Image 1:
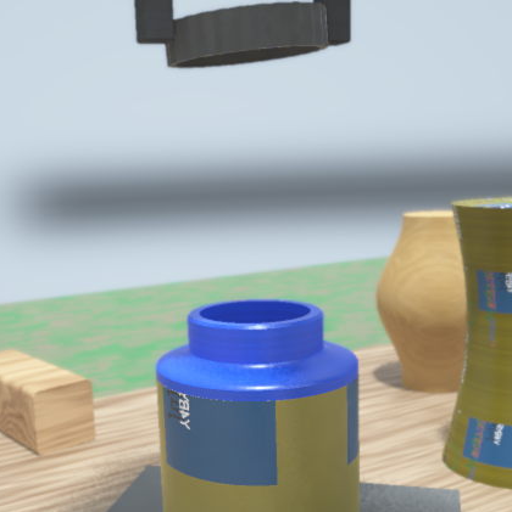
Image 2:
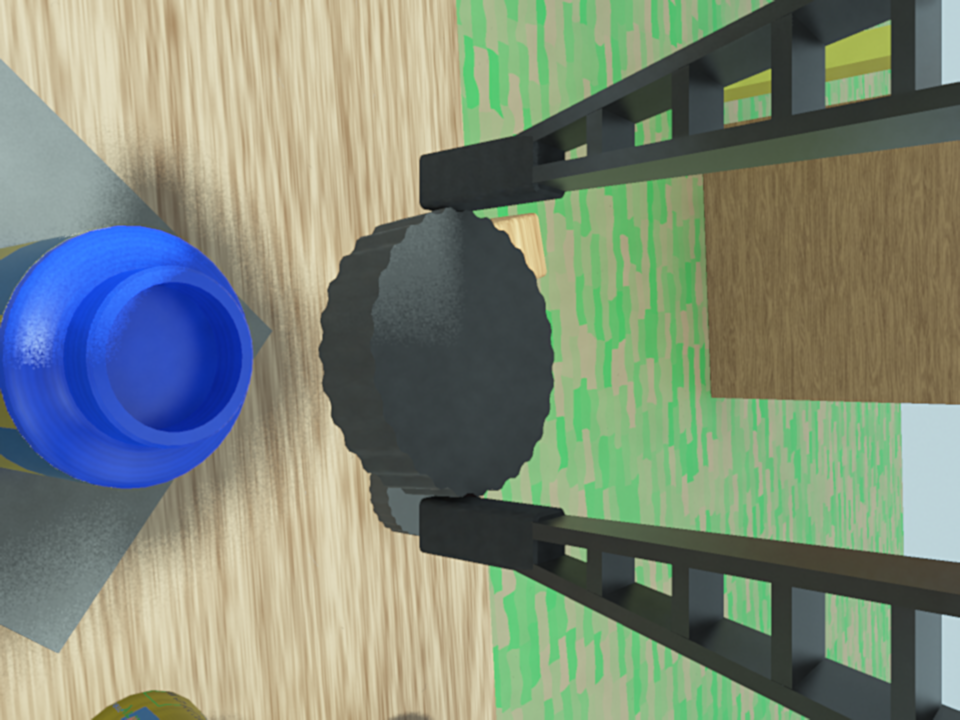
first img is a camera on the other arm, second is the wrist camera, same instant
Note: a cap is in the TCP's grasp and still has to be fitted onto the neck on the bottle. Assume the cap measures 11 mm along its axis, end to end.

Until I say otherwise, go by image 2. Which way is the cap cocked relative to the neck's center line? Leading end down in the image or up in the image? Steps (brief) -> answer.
Leading end at (424, 356)
10 mm back along its center line: (469, 352)
If it were straight, that would be at (469, 356)
The difference has a component of 4.3 px up in the image
At about 6.04 px/mm, that's 4.3 / 6.04 = 0.7 mm
Its tail end leans asin(0.7 / 10) = 4° that way, so its leading end points down in the image
So: Down
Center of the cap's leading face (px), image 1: (247, 57)
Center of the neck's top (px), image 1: (254, 311)
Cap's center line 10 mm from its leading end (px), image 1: (243, 22)
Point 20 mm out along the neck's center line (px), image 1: (252, 247)
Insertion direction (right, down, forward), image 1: [0.04, 0.98, 0.17]
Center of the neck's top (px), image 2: (178, 357)
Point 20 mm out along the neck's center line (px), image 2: (230, 356)
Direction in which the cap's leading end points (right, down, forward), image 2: [-0.78, 0.07, 0.62]
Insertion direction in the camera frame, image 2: [-0.78, 0.00, 0.62]
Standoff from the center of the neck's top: 76.4 mm
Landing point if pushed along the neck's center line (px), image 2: (178, 357)
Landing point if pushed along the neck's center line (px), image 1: (254, 311)

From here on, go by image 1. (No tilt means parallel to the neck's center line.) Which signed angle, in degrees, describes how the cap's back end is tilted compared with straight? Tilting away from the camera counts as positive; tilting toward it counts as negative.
-2°

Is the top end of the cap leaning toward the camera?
Yes
